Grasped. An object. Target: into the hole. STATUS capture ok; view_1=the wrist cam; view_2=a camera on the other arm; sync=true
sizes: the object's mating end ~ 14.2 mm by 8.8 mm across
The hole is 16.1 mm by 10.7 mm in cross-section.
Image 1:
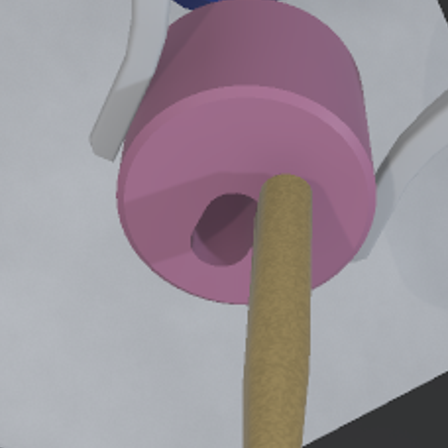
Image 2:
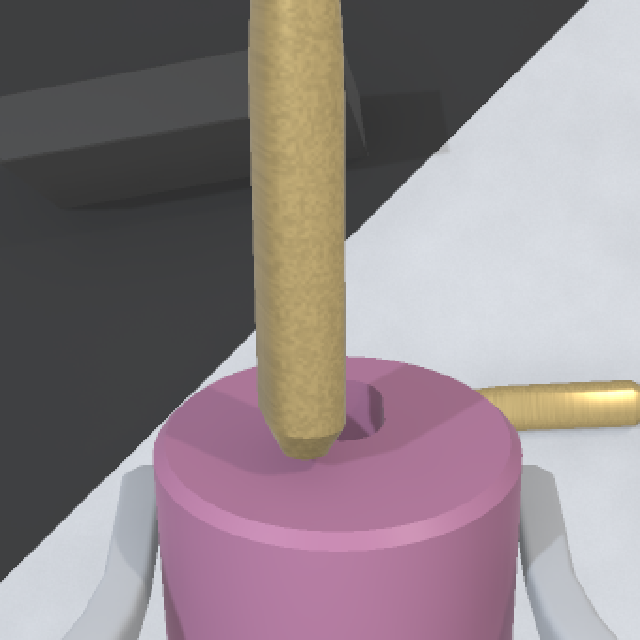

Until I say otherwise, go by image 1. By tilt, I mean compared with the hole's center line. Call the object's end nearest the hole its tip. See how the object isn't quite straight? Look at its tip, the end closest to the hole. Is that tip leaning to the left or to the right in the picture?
Right

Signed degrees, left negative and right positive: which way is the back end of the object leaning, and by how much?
-2.3°

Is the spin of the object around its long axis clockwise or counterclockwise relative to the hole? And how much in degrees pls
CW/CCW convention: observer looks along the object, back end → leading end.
Counterclockwise, 17.7°

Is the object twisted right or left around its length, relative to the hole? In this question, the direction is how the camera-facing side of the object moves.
Left

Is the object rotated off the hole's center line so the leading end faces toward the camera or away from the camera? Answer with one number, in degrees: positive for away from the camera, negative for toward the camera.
-4.5

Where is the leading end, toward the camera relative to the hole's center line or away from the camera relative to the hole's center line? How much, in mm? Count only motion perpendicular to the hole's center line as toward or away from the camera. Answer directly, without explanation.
Toward, 8.9 mm
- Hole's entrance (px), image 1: [227, 230]
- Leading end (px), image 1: [284, 193]
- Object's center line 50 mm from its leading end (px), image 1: [274, 409]
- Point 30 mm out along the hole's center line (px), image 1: [223, 338]
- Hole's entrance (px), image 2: [341, 408]
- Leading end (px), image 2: [301, 444]
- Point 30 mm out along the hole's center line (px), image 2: [339, 184]
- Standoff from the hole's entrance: 2.1 mm
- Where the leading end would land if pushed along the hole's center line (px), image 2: [302, 459]
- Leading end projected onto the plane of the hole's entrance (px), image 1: [283, 187]
